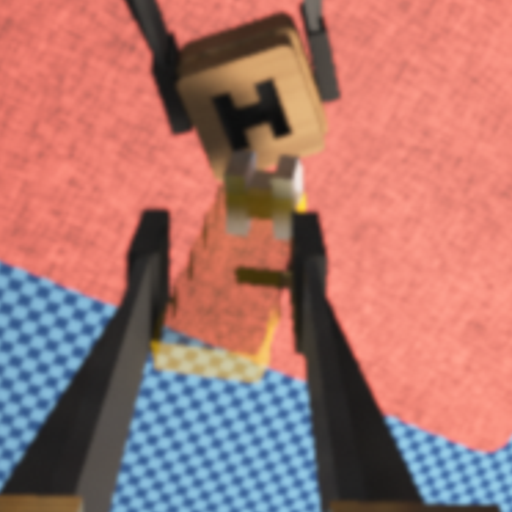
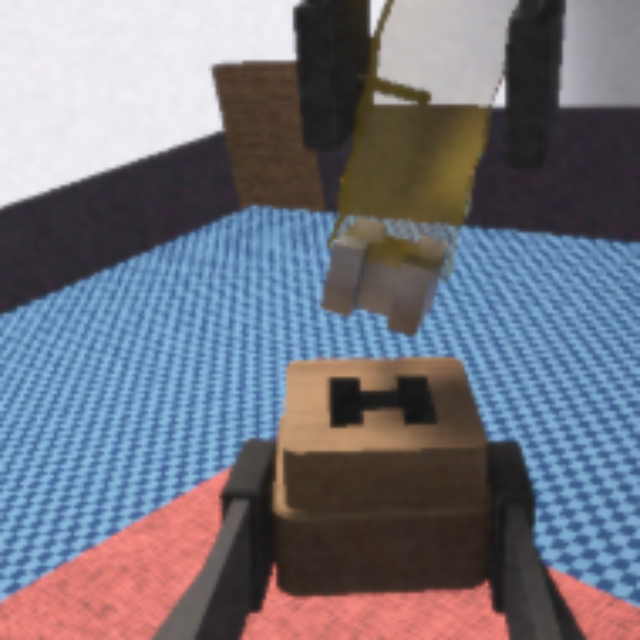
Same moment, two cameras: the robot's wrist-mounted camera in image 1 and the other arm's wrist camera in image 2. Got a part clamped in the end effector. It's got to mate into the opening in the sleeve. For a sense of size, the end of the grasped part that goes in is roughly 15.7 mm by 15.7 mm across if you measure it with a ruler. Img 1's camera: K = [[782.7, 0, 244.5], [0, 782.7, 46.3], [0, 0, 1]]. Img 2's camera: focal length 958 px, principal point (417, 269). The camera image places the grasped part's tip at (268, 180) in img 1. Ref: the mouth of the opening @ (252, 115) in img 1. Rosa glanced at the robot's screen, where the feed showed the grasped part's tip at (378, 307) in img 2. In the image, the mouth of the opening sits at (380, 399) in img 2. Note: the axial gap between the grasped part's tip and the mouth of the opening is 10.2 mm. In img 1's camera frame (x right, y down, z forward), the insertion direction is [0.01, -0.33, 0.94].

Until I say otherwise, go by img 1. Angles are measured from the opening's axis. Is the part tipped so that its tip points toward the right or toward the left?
Its tip points toward the right.
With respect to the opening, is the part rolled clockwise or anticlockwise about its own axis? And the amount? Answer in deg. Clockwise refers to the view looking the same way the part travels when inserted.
17° clockwise
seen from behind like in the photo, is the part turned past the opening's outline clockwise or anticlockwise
clockwise
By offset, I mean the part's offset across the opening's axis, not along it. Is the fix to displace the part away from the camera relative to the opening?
No
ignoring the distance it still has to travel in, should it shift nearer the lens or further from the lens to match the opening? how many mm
nearer the lens, 12.2 mm
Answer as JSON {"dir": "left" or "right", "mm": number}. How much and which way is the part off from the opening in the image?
{"dir": "right", "mm": 3.7}
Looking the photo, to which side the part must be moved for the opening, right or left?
Left
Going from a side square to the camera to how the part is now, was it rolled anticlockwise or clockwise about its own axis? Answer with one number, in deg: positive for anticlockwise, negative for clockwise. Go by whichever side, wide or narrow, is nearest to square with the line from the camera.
18
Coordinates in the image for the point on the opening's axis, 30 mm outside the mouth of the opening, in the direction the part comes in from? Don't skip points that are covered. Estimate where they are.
(251, 176)
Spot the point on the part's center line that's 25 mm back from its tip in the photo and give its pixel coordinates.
(246, 244)
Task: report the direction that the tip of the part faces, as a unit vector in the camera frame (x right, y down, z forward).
[0.21, -0.37, 0.90]
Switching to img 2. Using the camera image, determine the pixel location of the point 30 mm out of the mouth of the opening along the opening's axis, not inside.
(383, 214)
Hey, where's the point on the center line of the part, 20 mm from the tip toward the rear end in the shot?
(406, 192)
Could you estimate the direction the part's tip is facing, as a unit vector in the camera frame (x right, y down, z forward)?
[-0.23, 0.91, 0.34]
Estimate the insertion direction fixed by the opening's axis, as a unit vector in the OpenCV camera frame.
[-0.03, 0.94, 0.35]
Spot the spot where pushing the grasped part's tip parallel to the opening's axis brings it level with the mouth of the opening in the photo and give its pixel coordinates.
(377, 363)
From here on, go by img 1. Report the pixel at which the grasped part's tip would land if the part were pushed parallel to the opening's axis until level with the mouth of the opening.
(267, 160)
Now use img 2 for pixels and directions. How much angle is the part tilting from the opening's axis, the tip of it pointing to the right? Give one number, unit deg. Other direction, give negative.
-12
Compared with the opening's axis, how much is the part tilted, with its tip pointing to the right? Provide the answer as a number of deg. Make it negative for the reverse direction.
-12
